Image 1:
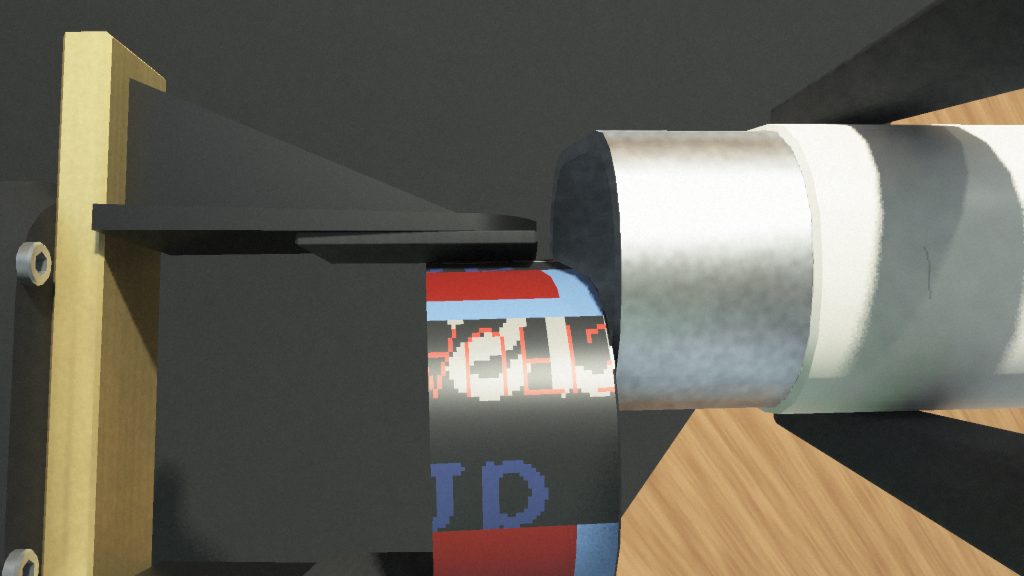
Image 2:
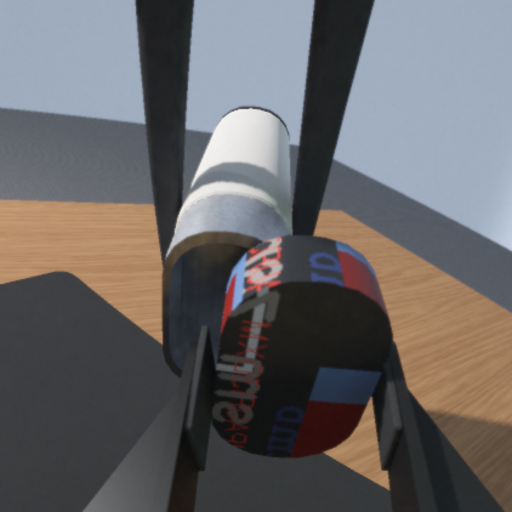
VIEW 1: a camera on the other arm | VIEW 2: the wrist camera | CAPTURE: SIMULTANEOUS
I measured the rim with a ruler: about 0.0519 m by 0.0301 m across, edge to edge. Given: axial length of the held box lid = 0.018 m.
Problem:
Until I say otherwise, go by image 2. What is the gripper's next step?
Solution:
Turn the held box lid 2° counterclockwise, as seen from its rear end. Move the held box lid 17.6 mm left and 1.9 mm to the near side. Then guide it straight on.

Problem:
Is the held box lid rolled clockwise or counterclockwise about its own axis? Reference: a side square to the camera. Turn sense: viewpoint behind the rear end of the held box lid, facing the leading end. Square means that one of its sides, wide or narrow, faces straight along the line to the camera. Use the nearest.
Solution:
clockwise

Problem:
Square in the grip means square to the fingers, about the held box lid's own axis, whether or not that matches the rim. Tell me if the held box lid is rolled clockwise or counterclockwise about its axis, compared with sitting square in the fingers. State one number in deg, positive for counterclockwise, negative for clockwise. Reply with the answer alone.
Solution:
-11
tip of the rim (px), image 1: (577, 266)
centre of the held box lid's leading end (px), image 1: (572, 409)
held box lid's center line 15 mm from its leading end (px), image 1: (450, 414)
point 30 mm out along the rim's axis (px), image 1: (326, 269)
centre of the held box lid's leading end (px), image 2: (293, 334)
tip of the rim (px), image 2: (222, 322)
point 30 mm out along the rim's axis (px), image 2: (207, 418)
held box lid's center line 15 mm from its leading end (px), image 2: (295, 378)
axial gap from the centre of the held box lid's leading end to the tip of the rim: 0.5 mm
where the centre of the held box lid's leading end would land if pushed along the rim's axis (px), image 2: (293, 333)
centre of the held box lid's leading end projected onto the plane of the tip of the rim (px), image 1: (576, 409)

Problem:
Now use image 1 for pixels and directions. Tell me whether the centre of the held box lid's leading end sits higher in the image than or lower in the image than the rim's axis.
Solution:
lower

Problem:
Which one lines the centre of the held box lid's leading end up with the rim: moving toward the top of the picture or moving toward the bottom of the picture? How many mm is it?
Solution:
up, 17.5 mm
